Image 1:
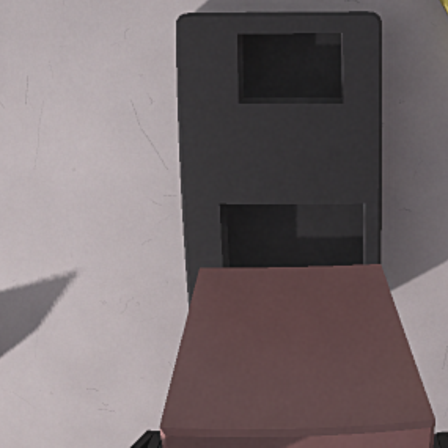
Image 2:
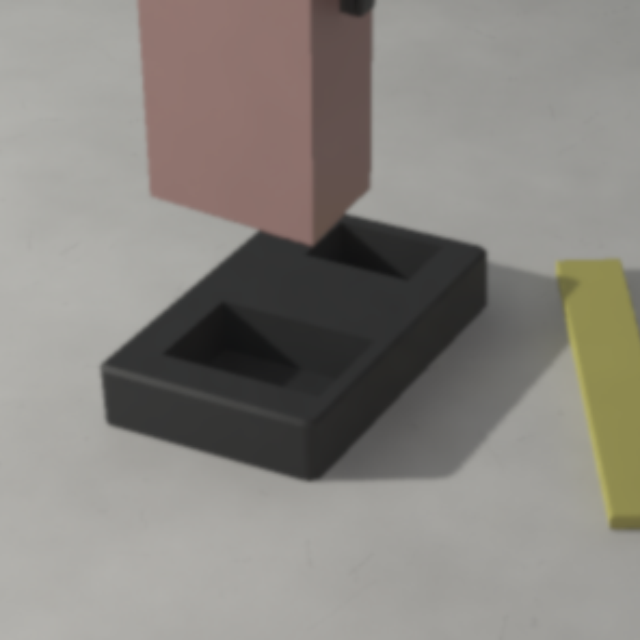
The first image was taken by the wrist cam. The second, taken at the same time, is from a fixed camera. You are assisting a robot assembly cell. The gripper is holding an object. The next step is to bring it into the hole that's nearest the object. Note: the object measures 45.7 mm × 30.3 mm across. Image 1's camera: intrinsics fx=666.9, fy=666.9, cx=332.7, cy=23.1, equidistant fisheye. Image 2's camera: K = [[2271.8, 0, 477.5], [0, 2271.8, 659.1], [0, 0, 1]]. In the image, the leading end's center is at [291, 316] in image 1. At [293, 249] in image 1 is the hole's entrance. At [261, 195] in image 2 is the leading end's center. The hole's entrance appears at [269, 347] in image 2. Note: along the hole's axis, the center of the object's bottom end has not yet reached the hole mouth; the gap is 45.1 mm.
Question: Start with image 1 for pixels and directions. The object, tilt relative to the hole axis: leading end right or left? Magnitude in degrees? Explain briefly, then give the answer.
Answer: Leading end at [291, 316]
50 mm back along its center line: [297, 436]
If it were straight, that would be at [281, 426]
The difference has a component of 16.8 px right
At about 5.19 px/mm, that's 16.8 / 5.19 = 3.2 mm
Its tail end leans asin(3.2 / 50) = 4° that way, so its leading end points left
Answer: 4 degrees left
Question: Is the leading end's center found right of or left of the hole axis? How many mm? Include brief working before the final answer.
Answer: Leading end at [291, 316], hole at [293, 249]
Gap along the axis ≈ 45.1 mm
Pushed straight in, it lands at [297, 255]
Its miss has a component of 4.9 px right
Scale that way ≈ 3.1 px/mm
Offset = 4.9 / 3.1 = 1.6 mm
Answer: 1.6 mm right
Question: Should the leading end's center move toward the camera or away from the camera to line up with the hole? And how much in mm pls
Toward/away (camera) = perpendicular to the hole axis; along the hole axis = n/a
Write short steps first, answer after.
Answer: Image 1: leading end at [291, 316], hole at [293, 249]
Image 2: leading end at [261, 195], hole at [269, 347]
Let g be the gap along the axis, d the offset away from image 1's camera, and s the offset to the right in image 1
s ≈ 1.6 mm
In image 1 it looks 17.8 mm out along the axis: 0.36 g + 0.93 d - 0.01 s = 17.8
In image 2 it looks 37.6 mm out along the axis: 0.86 g - 0.4 d - 0.31 s = 37.6
Solving: g = 45.1 mm, d = 1.7 mm
Answer: 1.7 mm toward
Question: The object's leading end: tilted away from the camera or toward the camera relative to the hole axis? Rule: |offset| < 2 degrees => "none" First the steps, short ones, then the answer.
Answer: If it were straight, the object would be seen about 27° from end-on
It's seen about 30° from end-on
Its tail end leans 30 - 27 = 3° away from the camera, so its leading end points toward the camera
Answer: Toward
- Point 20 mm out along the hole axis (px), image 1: [290, 273]
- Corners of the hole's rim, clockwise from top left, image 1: [219, 203], [365, 203], [365, 292], [224, 292]
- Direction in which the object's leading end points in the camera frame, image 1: [-0.08, -0.08, 0.99]
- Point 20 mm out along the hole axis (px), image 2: [265, 279]
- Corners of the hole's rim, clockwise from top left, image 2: [161, 354], [222, 301], [375, 340], [318, 397]
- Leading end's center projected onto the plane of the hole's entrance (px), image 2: [269, 352]
